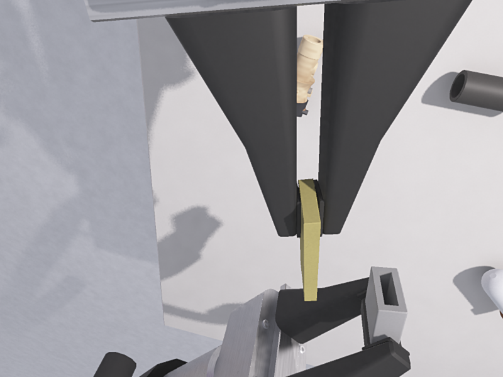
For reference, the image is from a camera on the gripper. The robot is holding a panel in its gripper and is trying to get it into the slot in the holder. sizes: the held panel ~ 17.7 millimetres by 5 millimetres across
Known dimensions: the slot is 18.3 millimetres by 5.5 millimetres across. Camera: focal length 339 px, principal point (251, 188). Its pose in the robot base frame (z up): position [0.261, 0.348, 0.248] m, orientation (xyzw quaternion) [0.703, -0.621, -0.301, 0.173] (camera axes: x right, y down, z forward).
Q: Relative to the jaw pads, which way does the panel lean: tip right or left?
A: right

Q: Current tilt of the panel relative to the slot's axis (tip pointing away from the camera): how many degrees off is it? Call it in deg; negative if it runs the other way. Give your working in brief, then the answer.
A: If it were straight, the panel would be seen about 42° from end-on
It's seen about 25° from end-on
Its rear end leans 42 - 25 = 17° toward the camera, so its tip points away from the camera
Answer: 17

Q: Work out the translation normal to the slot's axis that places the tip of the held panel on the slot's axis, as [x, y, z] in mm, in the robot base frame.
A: [4.4, -33.3, -3.9]

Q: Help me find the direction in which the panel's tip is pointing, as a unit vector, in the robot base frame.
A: [-0.97, -0.13, -0.20]

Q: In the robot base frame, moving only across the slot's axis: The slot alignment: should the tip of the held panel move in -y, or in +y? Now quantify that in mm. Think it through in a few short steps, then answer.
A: Move right ≈ 33.0 mm, along [0.15, -0.98, 0.10]
Move away from the camera ≈ 7.4 mm, along [-0.07, -0.11, -0.99]
y: 33.0 × -0.98 + 7.4 × -0.11 = -33.2 mm
Answer: 33.2 mm -y

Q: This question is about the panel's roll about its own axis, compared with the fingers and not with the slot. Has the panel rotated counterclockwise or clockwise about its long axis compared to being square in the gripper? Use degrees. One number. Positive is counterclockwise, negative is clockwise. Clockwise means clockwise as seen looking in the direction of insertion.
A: -1

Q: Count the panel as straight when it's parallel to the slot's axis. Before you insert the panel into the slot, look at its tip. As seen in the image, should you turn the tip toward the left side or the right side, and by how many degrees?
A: The right side, 2 degrees

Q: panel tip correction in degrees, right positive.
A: 2

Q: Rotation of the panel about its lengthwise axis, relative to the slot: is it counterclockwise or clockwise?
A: counterclockwise

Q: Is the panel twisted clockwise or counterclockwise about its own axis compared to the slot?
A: counterclockwise

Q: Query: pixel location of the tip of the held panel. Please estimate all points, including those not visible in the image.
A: (308, 281)

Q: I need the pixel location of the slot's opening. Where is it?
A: (388, 287)

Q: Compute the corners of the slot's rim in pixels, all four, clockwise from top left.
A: (378, 271), (391, 272), (398, 306), (384, 304)

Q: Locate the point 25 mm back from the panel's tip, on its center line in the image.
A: (308, 252)

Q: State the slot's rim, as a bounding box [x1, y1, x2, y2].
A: [378, 271, 398, 306]

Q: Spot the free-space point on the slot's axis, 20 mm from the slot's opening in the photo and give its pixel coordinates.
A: (395, 253)

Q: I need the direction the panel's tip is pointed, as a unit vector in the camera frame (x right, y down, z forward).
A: [0.12, 0.65, 0.75]

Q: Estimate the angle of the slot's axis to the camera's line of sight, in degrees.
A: 43

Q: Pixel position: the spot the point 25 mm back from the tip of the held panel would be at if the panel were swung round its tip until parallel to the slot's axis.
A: (309, 237)

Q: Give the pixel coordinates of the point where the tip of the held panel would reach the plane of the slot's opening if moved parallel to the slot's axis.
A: (308, 285)
